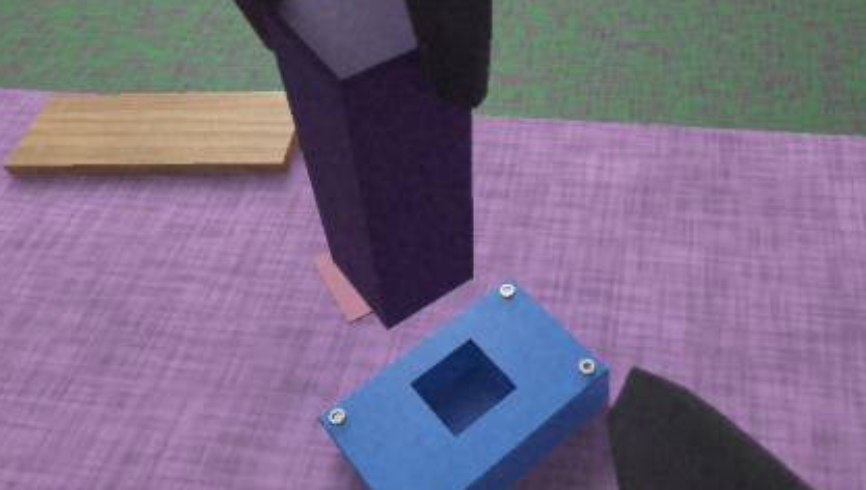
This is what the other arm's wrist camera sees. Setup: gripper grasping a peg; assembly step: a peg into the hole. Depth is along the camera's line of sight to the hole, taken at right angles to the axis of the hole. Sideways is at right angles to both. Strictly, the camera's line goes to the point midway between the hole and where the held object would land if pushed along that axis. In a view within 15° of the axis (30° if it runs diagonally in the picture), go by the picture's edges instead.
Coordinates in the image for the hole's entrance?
[463, 385]

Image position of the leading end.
[403, 271]

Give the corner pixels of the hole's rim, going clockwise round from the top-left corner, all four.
[409, 384], [470, 338], [517, 387], [455, 437]

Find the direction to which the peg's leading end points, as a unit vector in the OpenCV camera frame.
[-0.08, 0.58, 0.81]

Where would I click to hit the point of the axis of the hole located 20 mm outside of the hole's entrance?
[453, 356]

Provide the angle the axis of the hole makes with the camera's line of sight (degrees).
29 degrees

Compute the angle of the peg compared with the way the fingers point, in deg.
10 degrees

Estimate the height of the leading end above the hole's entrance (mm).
71.0 mm

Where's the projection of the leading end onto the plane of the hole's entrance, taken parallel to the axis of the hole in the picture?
[450, 395]

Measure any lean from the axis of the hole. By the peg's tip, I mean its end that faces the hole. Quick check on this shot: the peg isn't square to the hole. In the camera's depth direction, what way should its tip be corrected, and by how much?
Toward the camera, 4°

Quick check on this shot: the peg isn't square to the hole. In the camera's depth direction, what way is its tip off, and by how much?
Away from the camera, 4°

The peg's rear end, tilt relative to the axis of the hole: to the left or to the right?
right

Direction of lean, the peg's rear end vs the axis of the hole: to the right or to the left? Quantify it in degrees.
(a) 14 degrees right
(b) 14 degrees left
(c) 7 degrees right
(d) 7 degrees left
c

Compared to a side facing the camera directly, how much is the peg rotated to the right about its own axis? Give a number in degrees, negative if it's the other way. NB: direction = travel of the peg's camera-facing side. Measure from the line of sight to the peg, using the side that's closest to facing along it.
27

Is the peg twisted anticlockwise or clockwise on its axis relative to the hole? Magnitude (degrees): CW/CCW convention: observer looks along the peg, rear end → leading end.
clockwise, 1 degree

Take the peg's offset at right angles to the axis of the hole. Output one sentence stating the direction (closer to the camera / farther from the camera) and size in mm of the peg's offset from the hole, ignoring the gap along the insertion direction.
The peg is 1.5 mm closer to the camera.

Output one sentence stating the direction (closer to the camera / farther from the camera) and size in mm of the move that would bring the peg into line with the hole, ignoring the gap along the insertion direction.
Move it 1.5 mm farther from the camera.

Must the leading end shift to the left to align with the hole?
no

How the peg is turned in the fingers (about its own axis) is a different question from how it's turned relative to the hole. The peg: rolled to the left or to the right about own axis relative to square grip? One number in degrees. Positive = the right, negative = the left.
-22
